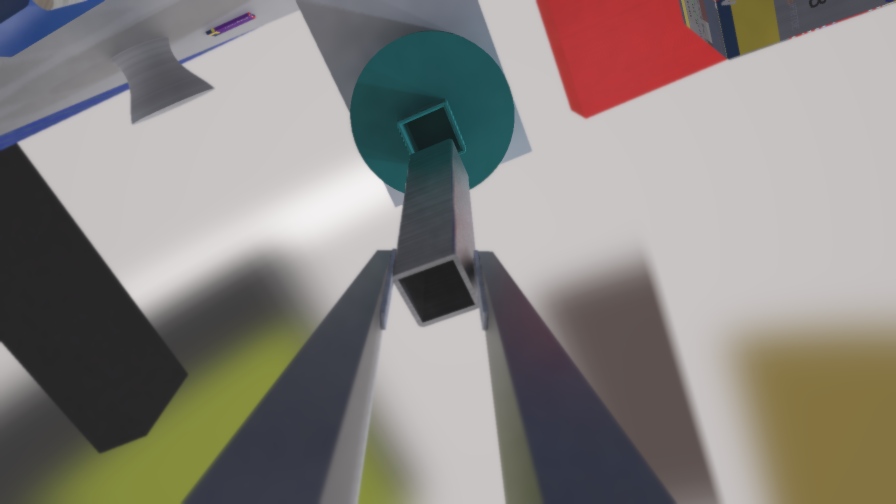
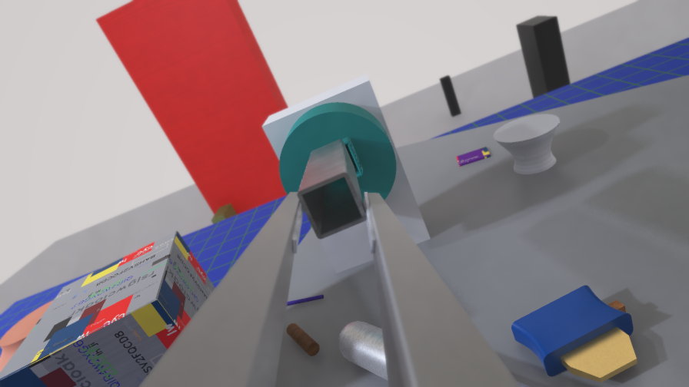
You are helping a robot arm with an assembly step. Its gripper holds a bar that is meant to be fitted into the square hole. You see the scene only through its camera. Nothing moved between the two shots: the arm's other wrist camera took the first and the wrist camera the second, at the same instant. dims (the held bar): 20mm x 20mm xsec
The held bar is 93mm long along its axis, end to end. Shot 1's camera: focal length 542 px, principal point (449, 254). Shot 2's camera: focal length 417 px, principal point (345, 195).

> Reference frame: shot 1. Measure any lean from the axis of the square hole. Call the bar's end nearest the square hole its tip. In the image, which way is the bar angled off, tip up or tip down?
Tip up
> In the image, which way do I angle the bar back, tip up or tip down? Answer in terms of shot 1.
Tip down
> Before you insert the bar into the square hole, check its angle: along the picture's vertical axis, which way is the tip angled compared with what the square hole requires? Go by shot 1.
Up
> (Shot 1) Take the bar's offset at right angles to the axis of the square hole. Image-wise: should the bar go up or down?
Up
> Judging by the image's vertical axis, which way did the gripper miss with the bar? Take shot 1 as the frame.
Down
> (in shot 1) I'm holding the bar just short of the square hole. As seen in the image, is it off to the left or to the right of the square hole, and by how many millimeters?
To the right, 3 mm
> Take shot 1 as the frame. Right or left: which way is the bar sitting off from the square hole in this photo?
right
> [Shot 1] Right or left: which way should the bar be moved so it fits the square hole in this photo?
left
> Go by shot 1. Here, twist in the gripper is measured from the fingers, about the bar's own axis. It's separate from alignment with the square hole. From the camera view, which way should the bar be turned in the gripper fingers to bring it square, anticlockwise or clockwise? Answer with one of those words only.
clockwise
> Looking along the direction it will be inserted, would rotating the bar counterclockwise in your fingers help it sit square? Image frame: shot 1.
No
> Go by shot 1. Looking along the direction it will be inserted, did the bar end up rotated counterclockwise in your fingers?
Yes
